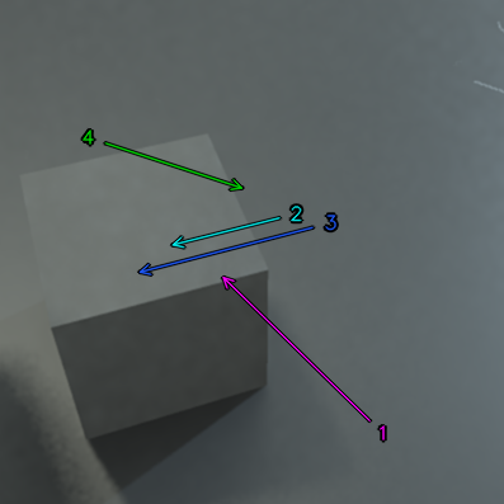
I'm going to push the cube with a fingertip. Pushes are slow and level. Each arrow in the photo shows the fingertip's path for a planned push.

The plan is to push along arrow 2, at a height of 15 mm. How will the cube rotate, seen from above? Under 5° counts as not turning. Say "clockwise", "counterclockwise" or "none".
counterclockwise
